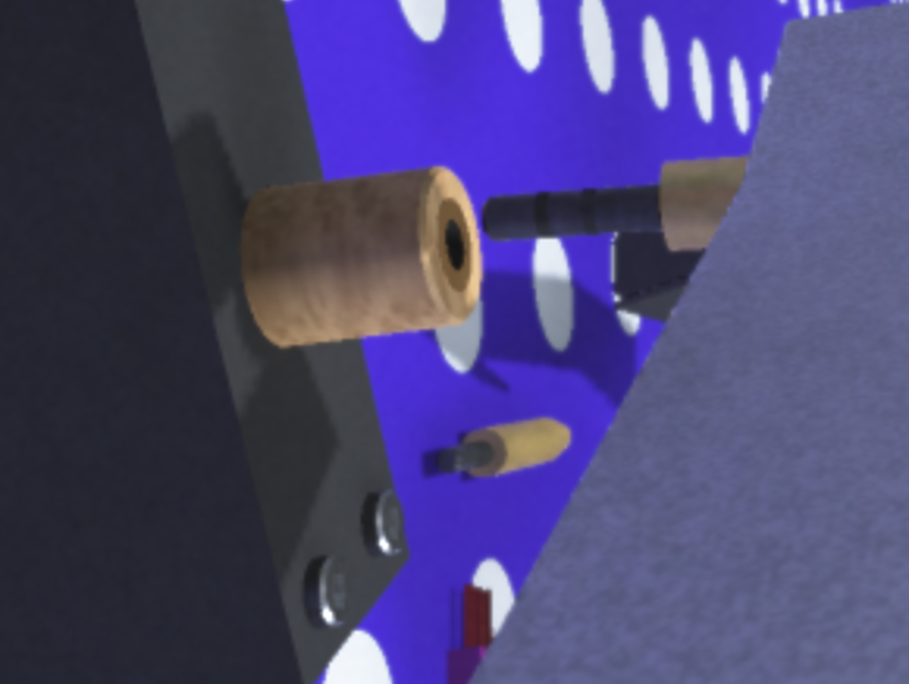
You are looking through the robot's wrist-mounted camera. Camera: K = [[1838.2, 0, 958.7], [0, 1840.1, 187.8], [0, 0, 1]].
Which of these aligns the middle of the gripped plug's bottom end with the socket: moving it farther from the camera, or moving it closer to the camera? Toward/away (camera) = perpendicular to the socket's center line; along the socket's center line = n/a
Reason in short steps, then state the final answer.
Leading end at [485, 219], socket at [454, 244]
Gap along the axis ≈ 2.1 mm
Pushed straight in, it lands at [459, 222]
Its miss has a component of 7.4 px farther from the camera
Scale that way ≈ 4.58 px/mm
Offset = 7.4 / 4.58 = 1.6 mm
=> Closer
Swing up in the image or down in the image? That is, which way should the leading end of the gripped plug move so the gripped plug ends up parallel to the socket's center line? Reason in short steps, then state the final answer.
Leading end at [485, 219]
10 mm back along its center line: [616, 209]
If it were straight, that would be at [614, 202]
The difference has a component of 7.2 px down in the image
At about 13.29 px/mm, that's 7.2 / 13.29 = 0.5 mm
Its back end leans asin(0.5 / 10) = 3° that way, so its leading end points up in the image
=> Down
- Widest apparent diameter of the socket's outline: 53 px
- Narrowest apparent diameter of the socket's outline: 18 px
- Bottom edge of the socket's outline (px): [457, 271]
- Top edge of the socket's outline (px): [451, 218]
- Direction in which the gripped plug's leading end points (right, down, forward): [-1.00, 0.07, 0.04]
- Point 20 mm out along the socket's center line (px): [716, 211]
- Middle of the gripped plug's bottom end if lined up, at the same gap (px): [481, 241]
